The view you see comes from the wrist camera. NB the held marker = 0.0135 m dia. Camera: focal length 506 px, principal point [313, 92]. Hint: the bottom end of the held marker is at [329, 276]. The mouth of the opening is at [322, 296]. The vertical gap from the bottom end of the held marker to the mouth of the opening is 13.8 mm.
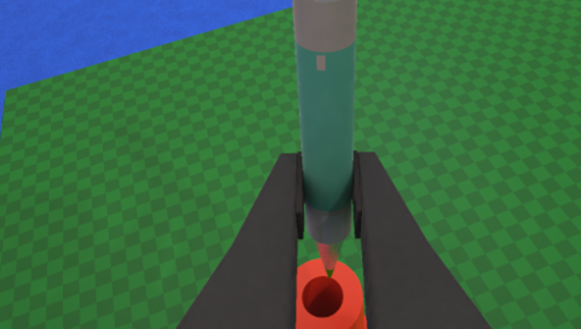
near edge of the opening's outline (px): [326, 317]
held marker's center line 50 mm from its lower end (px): [327, 172]
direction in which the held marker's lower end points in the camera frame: [0.03, 0.79, 0.61]
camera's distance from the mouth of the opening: 19.2 cm
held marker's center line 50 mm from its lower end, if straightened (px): [315, 194]
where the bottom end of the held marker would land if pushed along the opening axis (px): [332, 292]

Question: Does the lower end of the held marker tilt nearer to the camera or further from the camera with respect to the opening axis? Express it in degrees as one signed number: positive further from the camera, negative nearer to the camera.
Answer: -7

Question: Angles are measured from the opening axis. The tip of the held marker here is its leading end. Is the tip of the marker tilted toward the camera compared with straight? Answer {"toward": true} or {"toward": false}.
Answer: {"toward": true}

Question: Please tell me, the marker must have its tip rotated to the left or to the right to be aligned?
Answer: To the right.

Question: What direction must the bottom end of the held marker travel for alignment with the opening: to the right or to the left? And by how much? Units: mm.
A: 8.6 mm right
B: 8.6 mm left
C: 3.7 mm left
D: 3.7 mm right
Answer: C

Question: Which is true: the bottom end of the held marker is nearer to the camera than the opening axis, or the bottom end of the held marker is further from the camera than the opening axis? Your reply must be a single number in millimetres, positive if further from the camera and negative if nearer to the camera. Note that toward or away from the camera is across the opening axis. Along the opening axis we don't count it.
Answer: 0.4
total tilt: 9°
